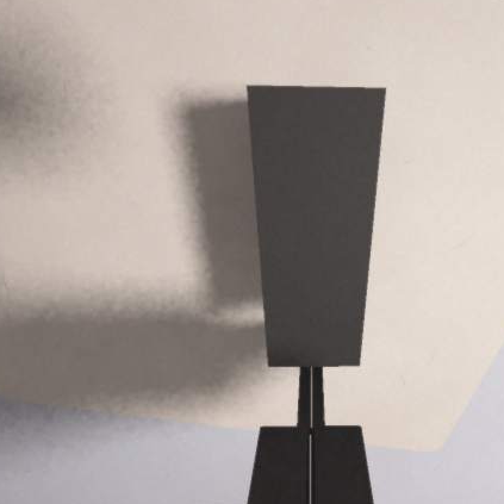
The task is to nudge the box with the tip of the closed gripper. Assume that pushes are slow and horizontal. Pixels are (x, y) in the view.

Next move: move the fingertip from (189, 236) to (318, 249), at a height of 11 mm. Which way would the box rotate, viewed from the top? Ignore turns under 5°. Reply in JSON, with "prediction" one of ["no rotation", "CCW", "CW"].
{"prediction": "CCW"}
